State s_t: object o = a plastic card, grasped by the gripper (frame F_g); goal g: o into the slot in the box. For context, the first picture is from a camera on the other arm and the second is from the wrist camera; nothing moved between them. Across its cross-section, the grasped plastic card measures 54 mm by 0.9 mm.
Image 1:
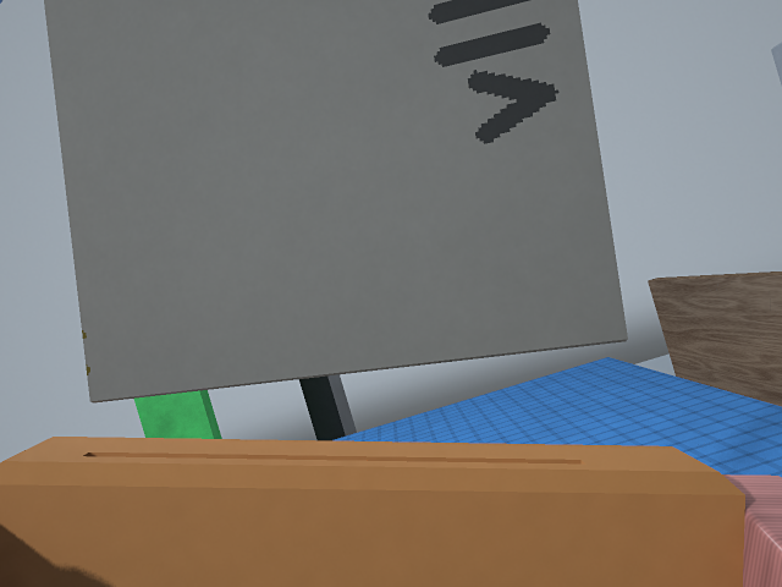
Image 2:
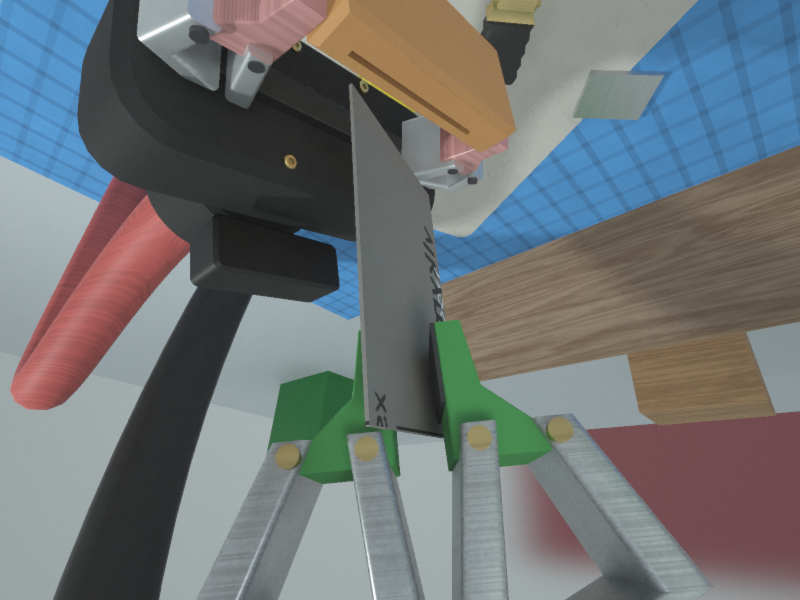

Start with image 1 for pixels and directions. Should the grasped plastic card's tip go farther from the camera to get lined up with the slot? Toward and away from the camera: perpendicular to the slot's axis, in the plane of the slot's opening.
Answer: Yes
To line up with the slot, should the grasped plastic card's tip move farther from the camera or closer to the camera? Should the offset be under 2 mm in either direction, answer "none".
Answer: Farther
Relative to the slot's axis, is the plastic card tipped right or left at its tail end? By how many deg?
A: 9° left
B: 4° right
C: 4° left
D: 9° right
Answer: A
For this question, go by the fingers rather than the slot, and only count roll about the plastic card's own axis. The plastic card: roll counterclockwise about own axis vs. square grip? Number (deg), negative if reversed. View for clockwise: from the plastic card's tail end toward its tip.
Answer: 23
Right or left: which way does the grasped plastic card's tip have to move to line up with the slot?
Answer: Right
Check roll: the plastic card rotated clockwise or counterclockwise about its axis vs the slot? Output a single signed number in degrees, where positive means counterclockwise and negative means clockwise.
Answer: -19
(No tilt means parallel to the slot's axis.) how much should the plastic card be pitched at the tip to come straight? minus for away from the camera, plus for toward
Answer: -4°
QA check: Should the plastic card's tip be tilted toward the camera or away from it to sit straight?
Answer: The tip should be tilted 4° away from the camera.
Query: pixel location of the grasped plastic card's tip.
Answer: [329, 375]
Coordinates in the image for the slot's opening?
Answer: [337, 458]
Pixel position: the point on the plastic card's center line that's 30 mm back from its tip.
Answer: [289, 64]
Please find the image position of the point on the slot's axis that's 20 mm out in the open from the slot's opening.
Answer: [341, 277]
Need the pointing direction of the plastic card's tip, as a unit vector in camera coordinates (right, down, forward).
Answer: [0.13, 0.99, -0.04]
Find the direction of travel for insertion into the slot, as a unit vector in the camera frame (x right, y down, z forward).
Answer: [-0.02, 1.00, 0.02]
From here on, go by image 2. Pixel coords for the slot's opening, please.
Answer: [418, 99]
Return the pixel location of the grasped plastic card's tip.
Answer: [395, 148]
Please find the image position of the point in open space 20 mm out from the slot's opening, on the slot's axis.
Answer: [429, 157]
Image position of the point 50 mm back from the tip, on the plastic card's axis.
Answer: [410, 293]
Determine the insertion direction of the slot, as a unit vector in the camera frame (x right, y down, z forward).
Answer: [-0.14, -0.96, 0.25]
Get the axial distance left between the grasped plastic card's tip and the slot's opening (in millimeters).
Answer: 11 mm
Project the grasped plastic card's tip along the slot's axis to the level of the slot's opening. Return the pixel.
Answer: [391, 120]
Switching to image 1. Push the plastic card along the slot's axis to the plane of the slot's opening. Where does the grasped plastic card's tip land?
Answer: [327, 488]
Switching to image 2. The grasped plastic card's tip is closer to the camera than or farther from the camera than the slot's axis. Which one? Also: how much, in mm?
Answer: Farther, 6 mm
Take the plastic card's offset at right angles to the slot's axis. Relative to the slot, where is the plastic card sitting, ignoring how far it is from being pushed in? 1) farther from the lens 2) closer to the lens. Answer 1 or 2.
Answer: 1
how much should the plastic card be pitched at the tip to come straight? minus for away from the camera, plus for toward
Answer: +9°
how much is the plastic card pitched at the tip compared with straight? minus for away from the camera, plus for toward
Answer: -9°
